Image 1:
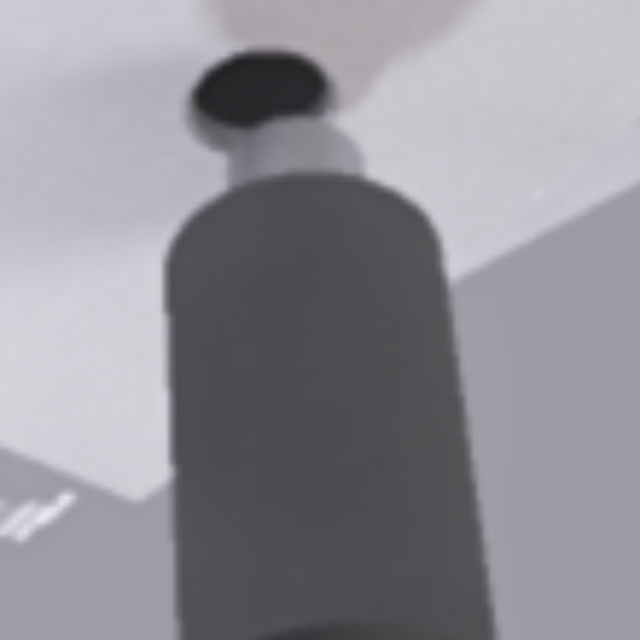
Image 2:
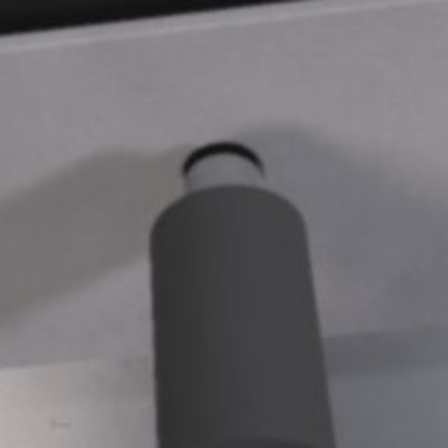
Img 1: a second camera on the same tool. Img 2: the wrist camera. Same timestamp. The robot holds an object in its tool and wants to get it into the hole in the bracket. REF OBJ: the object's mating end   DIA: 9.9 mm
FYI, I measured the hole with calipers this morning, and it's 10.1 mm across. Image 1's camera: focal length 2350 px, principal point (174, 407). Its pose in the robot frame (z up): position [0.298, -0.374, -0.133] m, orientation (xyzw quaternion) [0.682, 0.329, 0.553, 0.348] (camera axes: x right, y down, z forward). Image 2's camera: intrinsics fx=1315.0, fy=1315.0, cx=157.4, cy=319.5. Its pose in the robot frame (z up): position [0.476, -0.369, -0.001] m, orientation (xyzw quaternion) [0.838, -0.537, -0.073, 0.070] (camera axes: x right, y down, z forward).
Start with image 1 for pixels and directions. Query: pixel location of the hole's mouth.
(261, 105)

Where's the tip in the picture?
(294, 164)

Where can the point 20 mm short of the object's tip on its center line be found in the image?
(313, 383)

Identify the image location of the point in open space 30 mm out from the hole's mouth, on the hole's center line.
(298, 445)

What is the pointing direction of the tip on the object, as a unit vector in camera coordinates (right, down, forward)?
[-0.03, -0.78, 0.62]

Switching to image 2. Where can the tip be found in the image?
(222, 181)

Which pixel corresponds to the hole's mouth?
(221, 174)

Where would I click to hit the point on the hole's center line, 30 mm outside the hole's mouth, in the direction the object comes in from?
(238, 352)

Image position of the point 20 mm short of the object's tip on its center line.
(233, 303)

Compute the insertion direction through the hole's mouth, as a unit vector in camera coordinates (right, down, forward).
[-0.03, -0.76, 0.65]

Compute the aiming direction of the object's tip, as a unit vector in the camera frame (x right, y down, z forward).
[-0.03, -0.78, 0.62]

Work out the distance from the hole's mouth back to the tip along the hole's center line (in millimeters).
4.2 mm

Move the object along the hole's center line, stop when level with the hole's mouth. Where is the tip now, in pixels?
(220, 158)

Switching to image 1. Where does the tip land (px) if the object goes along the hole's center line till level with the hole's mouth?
(289, 121)

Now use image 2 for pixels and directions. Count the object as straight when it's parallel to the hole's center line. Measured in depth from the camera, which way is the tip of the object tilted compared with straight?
Toward the camera

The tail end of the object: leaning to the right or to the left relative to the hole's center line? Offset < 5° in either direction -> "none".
none

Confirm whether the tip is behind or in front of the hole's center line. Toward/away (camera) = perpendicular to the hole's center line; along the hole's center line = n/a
In front
